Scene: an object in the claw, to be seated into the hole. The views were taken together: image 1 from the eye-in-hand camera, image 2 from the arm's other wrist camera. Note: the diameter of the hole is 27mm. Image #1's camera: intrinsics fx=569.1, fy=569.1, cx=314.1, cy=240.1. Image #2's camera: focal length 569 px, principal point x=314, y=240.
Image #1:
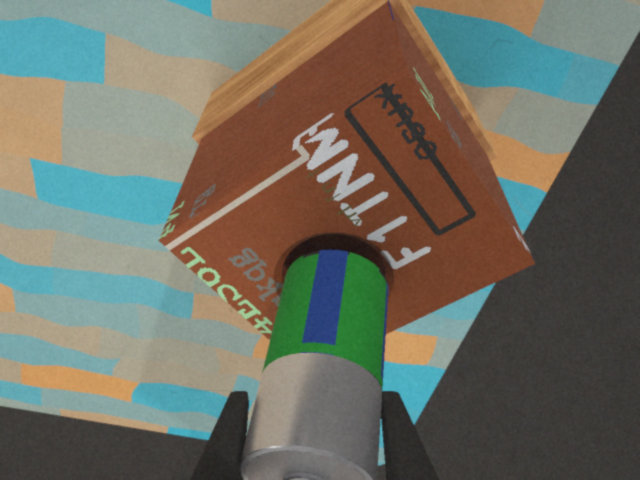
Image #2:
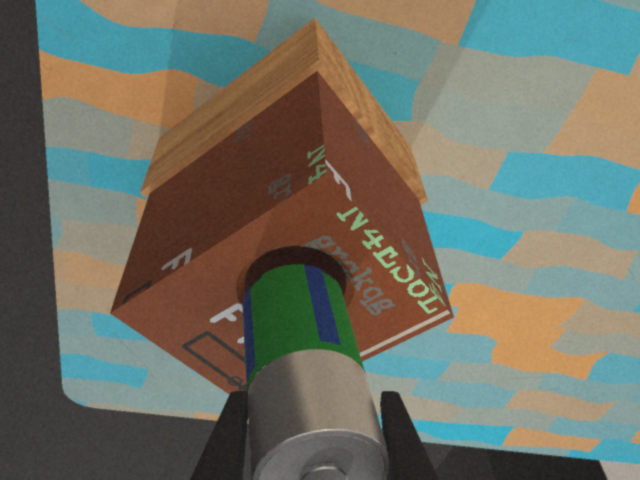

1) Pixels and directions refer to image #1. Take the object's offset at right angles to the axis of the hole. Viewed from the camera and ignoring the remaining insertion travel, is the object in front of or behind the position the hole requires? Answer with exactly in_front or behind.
in_front

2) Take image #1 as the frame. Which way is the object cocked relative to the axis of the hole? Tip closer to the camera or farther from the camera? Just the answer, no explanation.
Closer

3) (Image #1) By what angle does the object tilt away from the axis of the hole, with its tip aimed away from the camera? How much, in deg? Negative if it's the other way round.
-6

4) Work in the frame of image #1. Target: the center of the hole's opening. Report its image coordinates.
x=333, y=280

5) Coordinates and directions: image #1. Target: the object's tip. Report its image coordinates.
x=336, y=286

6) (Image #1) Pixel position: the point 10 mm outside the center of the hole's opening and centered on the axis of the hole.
x=333, y=307

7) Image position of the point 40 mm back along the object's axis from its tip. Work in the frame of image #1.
x=314, y=433

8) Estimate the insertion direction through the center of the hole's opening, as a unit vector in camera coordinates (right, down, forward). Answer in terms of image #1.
[0.03, -0.60, 0.80]

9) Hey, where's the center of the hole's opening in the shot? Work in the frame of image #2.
x=295, y=290

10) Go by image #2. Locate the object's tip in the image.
x=293, y=304

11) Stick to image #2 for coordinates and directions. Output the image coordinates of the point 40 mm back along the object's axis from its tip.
x=314, y=432

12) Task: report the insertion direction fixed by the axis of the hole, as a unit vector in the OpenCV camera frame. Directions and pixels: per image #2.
[-0.03, -0.64, 0.77]

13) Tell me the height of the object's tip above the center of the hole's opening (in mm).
3.7 mm

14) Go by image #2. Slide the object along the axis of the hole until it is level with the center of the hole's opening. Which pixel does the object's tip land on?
x=293, y=294

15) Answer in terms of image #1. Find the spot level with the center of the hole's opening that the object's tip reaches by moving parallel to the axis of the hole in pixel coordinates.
x=336, y=276

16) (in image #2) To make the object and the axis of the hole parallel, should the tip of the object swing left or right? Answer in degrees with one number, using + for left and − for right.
-6
